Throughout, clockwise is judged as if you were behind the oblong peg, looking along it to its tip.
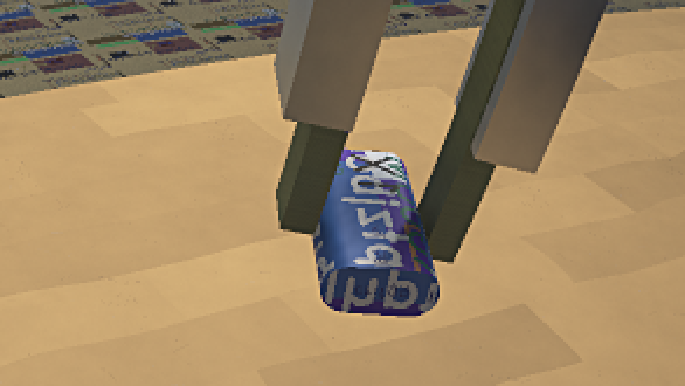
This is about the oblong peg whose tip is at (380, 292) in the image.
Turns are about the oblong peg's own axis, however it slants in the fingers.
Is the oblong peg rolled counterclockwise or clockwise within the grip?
clockwise

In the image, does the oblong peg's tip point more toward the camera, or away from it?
toward

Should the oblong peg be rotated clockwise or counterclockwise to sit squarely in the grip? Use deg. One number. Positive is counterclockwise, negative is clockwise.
9
